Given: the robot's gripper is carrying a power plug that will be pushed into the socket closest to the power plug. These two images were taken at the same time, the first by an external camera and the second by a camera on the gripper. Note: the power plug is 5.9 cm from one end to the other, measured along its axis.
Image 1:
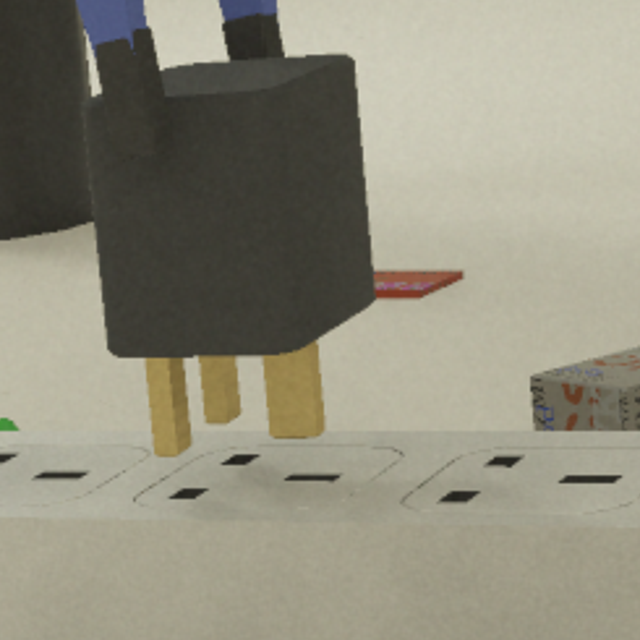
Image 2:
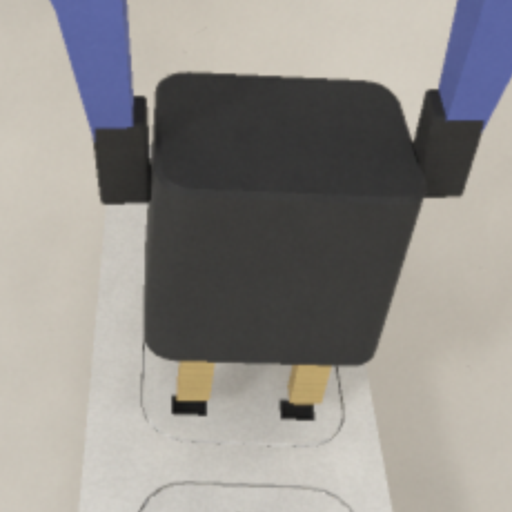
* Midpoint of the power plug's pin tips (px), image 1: (254, 436)
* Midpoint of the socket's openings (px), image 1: (269, 477)
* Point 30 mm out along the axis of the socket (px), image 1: (251, 296)
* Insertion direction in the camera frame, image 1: [0.13, 0.97, 0.19]
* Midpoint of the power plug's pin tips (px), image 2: (245, 356)
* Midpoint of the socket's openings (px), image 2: (241, 370)
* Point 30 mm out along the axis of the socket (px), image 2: (259, 270)
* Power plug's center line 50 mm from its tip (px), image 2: (278, 170)
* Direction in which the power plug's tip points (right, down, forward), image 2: [-0.07, 0.77, 0.64]
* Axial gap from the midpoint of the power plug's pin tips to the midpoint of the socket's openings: 0.68 cm
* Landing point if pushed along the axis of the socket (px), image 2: (241, 377)
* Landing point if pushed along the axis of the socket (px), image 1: (258, 476)

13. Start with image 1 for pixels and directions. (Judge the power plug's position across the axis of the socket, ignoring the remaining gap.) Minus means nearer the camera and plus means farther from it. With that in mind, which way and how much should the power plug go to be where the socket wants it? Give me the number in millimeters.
-0.8 mm

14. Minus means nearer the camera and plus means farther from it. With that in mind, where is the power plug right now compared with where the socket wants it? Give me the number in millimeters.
+0.8 mm

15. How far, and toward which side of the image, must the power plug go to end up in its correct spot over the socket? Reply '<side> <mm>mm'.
right 1.8mm

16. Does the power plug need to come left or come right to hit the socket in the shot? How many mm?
Right, 1.8 mm

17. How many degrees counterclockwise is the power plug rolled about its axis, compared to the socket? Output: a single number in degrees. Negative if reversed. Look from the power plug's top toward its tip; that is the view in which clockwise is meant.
1

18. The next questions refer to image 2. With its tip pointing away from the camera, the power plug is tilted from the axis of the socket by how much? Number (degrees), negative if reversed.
0

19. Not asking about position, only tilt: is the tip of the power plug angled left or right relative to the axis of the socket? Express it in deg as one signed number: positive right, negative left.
0
